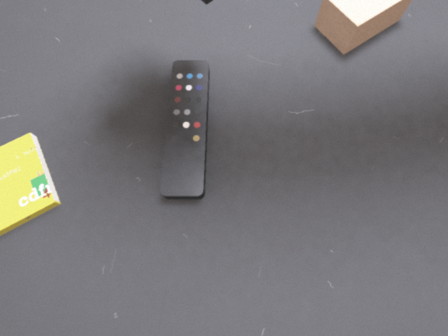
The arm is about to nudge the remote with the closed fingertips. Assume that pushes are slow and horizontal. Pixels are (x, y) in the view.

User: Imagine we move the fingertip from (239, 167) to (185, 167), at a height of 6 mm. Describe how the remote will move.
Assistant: It slides, and turns clockwise by about 20° (seen from above).
